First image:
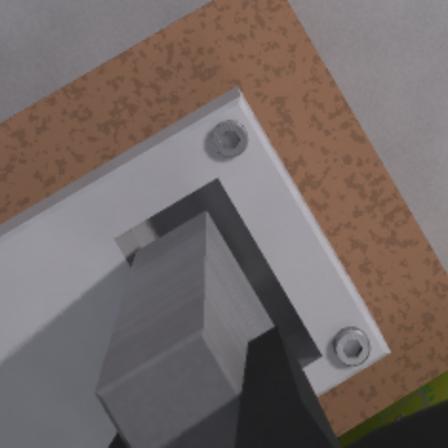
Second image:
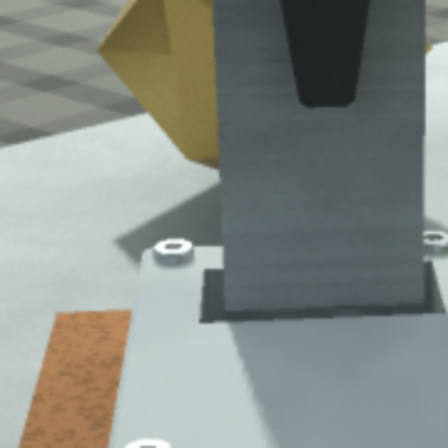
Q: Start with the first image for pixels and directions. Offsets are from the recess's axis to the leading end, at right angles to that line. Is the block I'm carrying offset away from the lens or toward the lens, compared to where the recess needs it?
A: It's offset away from the lens.
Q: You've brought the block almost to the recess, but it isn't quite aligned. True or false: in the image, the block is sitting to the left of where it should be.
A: True
